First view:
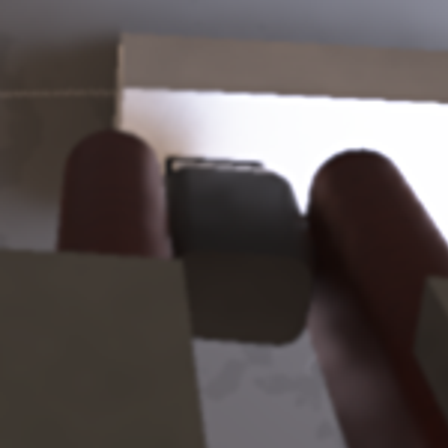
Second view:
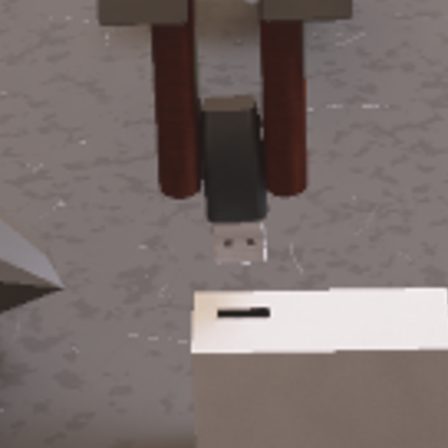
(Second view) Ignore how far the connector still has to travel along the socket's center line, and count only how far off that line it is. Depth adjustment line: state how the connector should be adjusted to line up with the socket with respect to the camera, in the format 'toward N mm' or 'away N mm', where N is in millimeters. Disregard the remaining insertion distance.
toward 3.0 mm
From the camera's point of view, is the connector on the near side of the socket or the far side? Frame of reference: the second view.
The far side.
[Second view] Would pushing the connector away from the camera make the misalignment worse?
Yes
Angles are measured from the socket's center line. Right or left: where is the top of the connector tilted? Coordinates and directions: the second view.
left
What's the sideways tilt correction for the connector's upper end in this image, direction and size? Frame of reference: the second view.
Right, 2°
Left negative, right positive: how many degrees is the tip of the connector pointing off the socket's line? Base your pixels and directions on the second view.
2°
